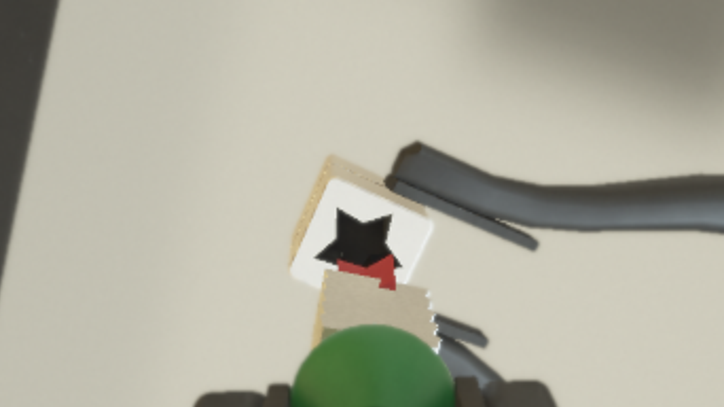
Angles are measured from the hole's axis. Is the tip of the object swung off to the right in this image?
Yes.

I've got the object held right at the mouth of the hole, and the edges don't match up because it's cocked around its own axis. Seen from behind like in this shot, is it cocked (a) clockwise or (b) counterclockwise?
b

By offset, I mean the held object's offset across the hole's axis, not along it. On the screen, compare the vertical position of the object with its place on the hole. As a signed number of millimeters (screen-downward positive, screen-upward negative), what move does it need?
+1 mm

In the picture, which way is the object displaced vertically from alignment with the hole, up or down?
Up
